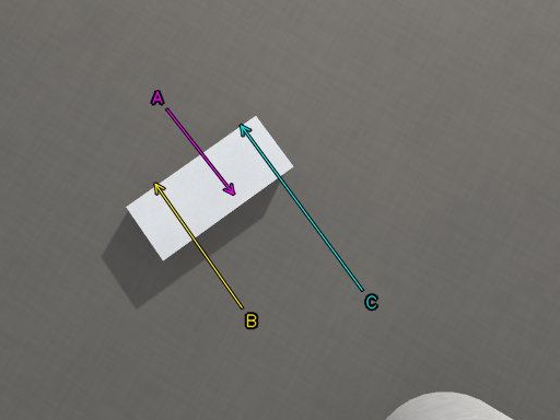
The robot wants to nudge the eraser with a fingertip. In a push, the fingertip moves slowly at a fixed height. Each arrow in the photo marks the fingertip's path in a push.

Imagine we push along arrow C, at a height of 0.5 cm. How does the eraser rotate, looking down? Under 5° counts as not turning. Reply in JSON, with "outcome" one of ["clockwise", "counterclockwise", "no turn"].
{"outcome": "counterclockwise"}

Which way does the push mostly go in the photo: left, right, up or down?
up

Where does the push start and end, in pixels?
From (362, 290) to (241, 125)
